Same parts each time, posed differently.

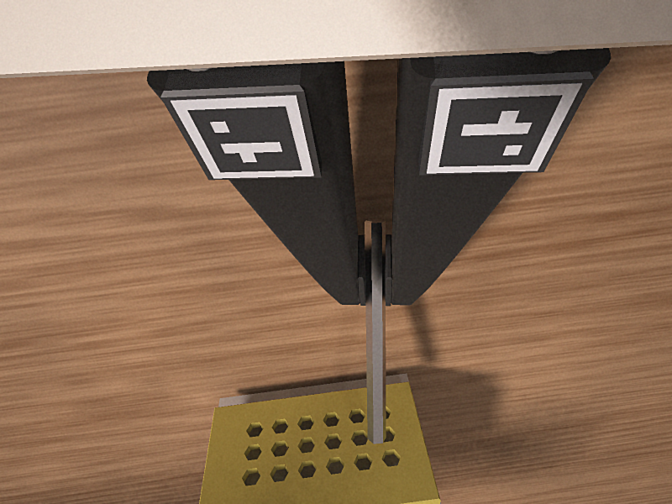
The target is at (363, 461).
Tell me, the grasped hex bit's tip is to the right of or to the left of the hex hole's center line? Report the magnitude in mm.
6 mm right
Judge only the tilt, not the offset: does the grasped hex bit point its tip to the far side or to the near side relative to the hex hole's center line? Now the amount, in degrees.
24 degrees to the near side
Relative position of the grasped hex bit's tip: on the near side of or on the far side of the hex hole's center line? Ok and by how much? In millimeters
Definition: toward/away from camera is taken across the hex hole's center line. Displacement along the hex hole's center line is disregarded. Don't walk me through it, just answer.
3 mm to the far side
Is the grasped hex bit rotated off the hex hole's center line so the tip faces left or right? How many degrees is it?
4 degrees left
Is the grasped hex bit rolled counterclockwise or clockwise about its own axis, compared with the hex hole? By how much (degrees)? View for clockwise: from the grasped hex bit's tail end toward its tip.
2 degrees counterclockwise
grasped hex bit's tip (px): (376, 439)
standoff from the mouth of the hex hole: 9 mm

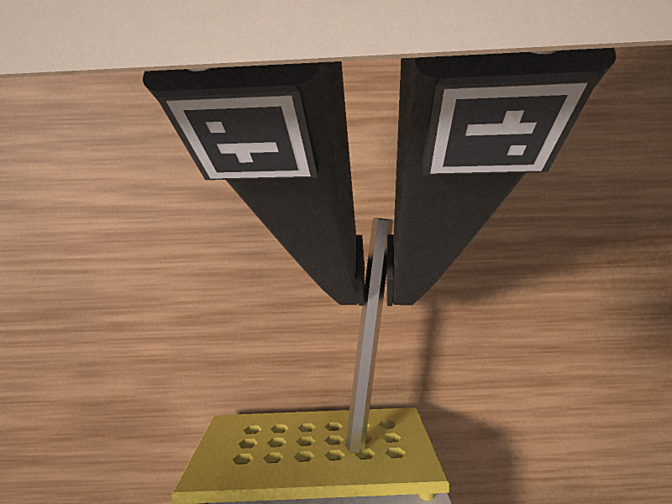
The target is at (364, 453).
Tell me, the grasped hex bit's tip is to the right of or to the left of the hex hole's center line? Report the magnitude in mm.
3 mm left
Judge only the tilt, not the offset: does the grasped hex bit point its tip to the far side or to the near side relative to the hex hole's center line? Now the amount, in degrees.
1 degree to the near side
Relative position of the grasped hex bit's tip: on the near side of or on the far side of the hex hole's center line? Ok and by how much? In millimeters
2 mm to the far side
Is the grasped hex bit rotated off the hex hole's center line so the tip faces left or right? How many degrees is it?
8 degrees left
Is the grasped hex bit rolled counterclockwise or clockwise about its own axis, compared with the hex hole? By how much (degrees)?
7 degrees clockwise
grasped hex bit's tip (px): (354, 448)
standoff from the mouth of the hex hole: 1 mm

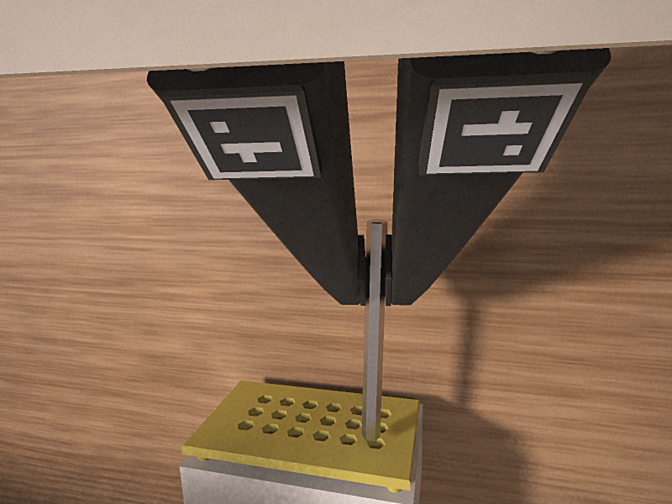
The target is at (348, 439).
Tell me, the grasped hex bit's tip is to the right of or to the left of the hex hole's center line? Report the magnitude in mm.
8 mm right
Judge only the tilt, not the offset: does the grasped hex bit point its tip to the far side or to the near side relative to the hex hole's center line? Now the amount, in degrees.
2 degrees to the far side
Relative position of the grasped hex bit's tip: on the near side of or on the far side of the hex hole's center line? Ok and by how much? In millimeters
2 mm to the near side
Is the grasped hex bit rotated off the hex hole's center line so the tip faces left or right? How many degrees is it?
2 degrees left
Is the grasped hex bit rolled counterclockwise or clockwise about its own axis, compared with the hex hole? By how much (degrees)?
6 degrees counterclockwise
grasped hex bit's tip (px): (370, 436)
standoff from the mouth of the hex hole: 3 mm

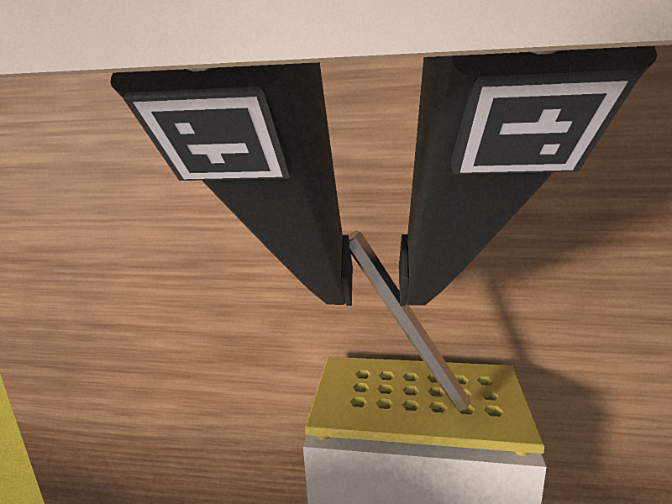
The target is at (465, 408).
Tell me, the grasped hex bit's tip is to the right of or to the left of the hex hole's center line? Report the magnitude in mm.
1 mm left
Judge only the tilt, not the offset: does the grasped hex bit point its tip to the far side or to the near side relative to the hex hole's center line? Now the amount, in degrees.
14 degrees to the far side
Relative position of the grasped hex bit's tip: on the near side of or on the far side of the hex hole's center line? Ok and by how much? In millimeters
4 mm to the near side
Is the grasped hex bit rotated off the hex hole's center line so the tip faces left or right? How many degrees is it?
27 degrees right
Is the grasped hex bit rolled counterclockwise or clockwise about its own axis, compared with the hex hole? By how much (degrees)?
1 degree counterclockwise
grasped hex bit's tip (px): (463, 404)
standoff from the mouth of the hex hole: 5 mm

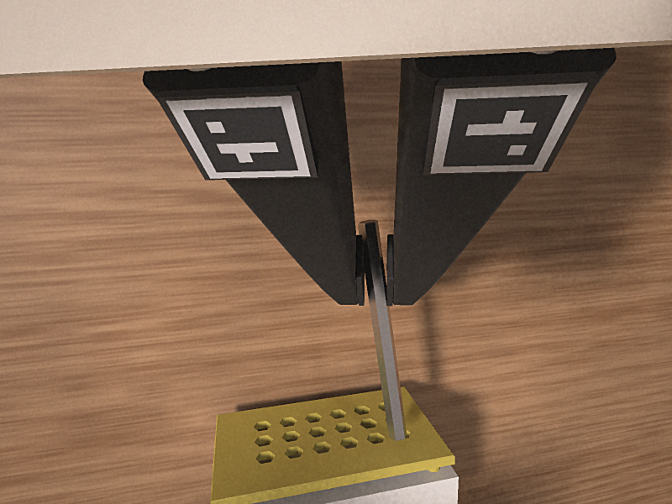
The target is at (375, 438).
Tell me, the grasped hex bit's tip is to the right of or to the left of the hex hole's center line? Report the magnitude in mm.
8 mm right
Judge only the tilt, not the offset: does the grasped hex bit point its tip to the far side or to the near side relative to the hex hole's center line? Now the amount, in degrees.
2 degrees to the far side
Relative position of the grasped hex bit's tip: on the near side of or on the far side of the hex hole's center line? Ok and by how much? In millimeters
5 mm to the near side
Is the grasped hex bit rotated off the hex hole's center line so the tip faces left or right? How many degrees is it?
7 degrees right
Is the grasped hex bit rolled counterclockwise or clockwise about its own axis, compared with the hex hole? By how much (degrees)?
2 degrees clockwise
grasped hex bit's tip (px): (397, 435)
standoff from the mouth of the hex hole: 5 mm

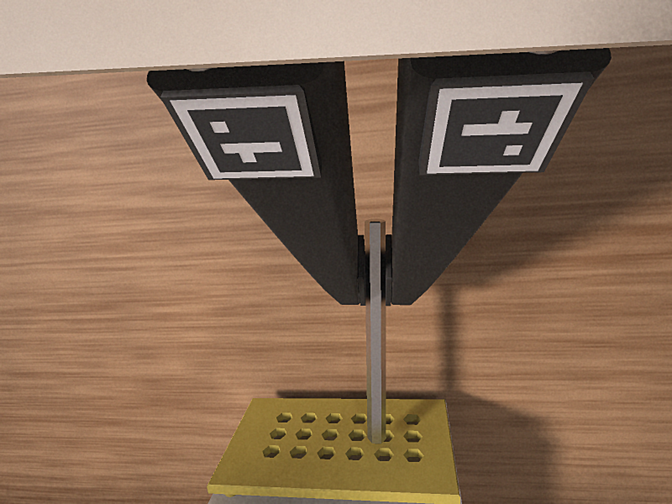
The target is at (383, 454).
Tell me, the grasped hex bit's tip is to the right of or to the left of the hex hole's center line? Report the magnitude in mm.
2 mm left
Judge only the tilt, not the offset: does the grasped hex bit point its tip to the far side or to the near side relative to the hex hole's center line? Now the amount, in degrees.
4 degrees to the near side
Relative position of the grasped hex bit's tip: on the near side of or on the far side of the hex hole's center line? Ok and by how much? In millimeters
4 mm to the far side
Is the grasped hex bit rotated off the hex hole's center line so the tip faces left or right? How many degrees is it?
4 degrees left
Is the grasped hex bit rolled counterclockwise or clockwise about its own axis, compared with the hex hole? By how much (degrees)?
3 degrees counterclockwise
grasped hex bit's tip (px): (376, 439)
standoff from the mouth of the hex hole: 3 mm

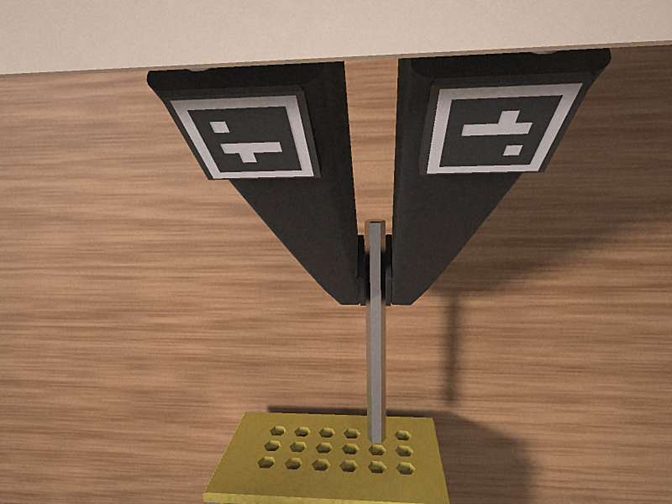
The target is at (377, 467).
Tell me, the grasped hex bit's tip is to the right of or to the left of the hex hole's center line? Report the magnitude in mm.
0 mm
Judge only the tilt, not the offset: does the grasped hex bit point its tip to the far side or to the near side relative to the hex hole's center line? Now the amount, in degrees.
0 degrees
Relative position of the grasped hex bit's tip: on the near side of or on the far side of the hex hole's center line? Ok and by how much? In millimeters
0 mm
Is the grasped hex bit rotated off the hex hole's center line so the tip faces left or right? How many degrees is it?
0 degrees
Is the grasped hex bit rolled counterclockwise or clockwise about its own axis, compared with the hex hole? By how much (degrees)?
0 degrees
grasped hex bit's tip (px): (376, 439)
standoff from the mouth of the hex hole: 11 mm

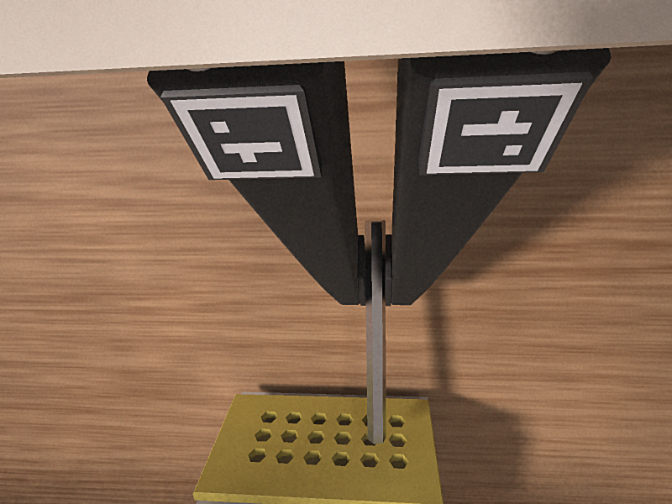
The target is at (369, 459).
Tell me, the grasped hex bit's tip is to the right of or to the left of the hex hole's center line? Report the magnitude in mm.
3 mm right
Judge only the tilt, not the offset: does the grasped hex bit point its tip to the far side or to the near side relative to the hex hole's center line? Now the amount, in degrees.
11 degrees to the near side
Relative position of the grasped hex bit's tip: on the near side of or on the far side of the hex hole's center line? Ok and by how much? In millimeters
3 mm to the far side
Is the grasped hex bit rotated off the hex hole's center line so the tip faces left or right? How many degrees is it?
0 degrees
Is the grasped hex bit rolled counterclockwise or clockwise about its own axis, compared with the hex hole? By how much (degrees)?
10 degrees counterclockwise
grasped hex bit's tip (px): (376, 439)
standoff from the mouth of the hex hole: 6 mm
